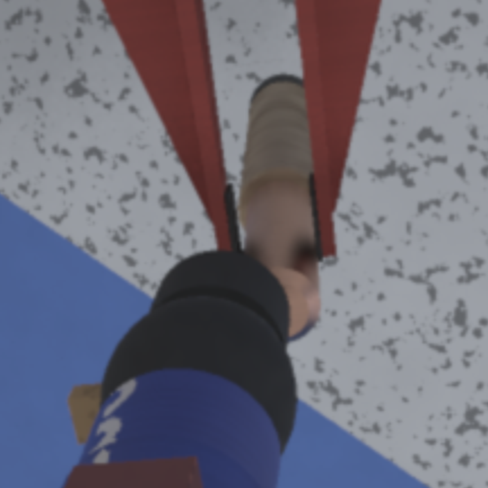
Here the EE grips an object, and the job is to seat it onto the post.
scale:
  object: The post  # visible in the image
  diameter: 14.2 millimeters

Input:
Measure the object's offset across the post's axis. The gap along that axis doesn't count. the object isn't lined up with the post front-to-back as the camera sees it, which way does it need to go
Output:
back, away from the camera
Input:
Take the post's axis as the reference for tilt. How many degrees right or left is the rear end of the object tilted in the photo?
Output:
3° left.
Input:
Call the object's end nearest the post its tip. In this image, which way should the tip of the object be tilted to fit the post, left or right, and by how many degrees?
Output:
Left, 3 degrees
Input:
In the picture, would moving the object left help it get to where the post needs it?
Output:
No
